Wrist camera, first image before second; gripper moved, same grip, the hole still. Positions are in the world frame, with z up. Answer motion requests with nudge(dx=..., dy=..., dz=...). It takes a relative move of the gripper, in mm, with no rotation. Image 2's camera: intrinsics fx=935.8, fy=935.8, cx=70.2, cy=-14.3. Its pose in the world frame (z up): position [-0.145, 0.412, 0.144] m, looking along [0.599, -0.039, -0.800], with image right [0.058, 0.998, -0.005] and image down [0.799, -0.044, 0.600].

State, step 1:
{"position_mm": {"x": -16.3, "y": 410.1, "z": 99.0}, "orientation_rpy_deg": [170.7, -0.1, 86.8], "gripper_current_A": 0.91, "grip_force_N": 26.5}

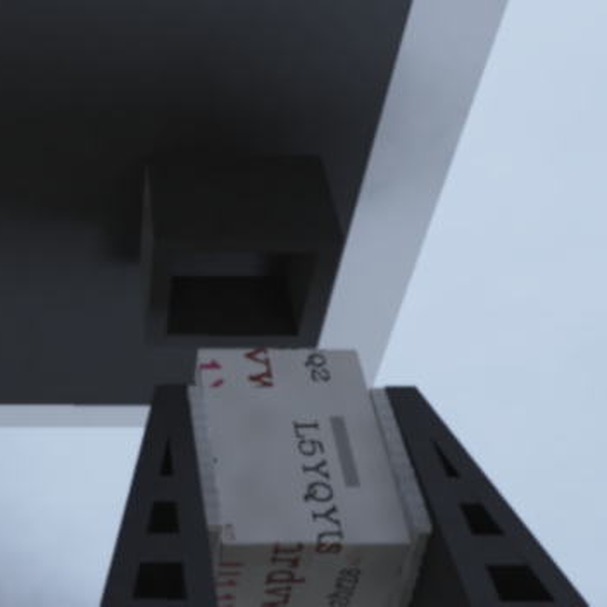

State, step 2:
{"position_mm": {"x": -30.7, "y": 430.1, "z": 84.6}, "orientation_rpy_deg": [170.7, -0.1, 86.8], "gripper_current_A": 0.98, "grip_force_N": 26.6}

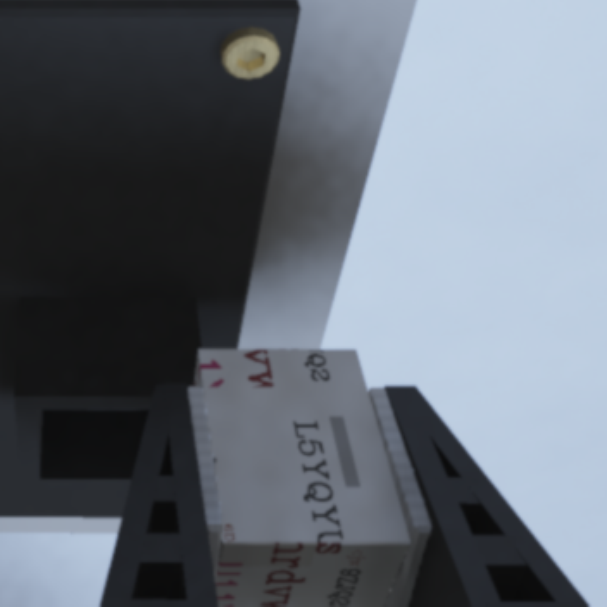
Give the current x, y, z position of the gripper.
{"x": -30.7, "y": 430.1, "z": 84.6}

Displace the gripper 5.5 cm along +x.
nudge(dx=55.0, dy=0.0, dz=0.0)

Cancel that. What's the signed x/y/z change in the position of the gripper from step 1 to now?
{"x": -14.4, "y": 20.0, "z": -14.4}
